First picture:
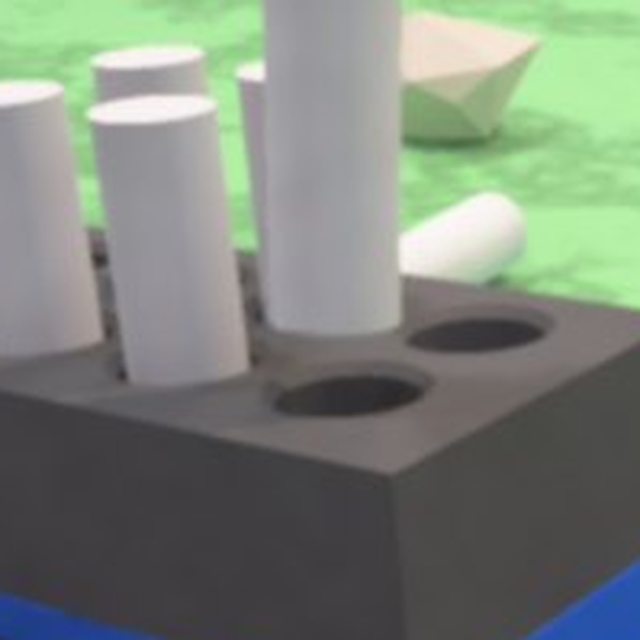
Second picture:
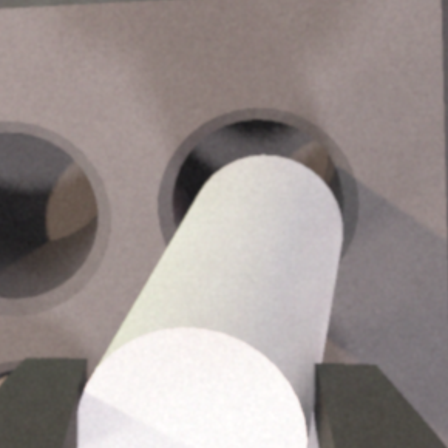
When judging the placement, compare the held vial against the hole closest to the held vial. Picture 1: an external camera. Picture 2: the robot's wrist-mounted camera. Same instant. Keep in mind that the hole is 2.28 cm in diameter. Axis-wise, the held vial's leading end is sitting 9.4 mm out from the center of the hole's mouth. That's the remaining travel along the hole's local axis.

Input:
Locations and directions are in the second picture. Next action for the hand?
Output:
Tilt the held vial's tail end 7.2° right, pivoting on its tip. Then guide it straight in.
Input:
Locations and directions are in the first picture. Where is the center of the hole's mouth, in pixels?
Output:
[347, 388]
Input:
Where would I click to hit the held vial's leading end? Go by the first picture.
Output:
[335, 327]
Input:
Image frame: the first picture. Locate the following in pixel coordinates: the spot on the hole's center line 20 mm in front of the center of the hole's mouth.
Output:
[333, 254]
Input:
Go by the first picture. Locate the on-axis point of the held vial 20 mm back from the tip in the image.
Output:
[333, 186]
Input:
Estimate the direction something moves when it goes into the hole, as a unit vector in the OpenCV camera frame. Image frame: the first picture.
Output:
[0.05, 0.86, 0.50]
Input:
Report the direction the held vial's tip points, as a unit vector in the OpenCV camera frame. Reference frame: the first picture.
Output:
[-0.03, 0.91, 0.42]
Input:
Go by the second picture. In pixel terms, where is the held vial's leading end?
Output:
[267, 227]
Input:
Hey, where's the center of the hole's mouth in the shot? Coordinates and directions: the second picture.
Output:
[258, 206]
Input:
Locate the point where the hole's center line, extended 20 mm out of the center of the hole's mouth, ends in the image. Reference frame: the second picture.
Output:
[263, 247]
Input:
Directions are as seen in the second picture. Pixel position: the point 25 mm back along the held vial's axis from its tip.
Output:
[246, 285]
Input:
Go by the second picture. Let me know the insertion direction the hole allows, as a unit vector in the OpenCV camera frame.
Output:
[-0.01, -0.20, 0.98]
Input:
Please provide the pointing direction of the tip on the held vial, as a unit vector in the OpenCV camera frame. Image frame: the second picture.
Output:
[0.12, -0.19, 0.97]
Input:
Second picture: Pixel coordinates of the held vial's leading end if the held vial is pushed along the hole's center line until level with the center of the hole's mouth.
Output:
[264, 209]
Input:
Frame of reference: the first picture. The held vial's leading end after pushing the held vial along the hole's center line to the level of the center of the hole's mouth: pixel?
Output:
[341, 389]
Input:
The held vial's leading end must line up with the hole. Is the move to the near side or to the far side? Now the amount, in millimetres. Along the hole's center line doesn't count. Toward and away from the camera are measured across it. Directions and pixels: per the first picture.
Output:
0 mm
